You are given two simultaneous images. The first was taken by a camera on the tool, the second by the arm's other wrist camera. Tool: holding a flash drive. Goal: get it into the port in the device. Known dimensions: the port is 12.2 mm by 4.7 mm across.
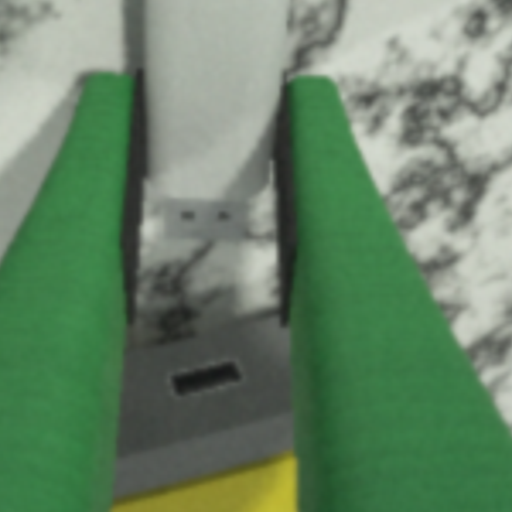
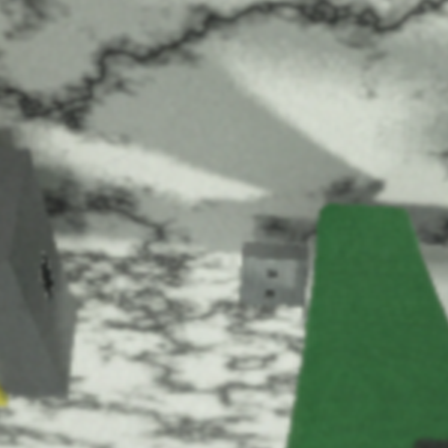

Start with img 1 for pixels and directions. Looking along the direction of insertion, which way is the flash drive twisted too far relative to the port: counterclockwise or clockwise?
clockwise

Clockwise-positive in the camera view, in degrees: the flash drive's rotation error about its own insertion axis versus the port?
19.4°

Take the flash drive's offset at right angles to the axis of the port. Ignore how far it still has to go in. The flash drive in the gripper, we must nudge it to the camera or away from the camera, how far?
To the camera, 2.7 mm.

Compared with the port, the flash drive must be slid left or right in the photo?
Right

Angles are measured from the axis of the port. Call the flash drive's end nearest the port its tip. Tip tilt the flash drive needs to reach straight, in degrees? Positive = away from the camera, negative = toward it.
-1.6°

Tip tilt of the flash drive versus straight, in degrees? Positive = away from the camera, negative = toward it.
+1.6°
